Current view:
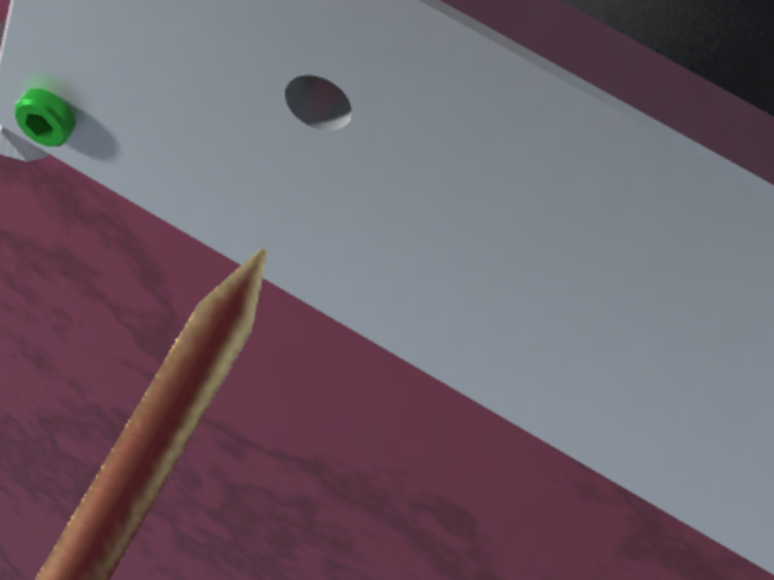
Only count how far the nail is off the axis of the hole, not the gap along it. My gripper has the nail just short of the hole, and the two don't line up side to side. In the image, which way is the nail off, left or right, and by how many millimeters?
Right, 2.2 mm

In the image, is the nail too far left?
No

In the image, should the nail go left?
Yes

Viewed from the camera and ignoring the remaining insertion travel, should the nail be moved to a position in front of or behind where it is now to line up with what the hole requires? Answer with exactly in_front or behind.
behind

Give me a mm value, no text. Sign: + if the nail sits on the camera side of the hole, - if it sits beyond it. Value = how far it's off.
4.3
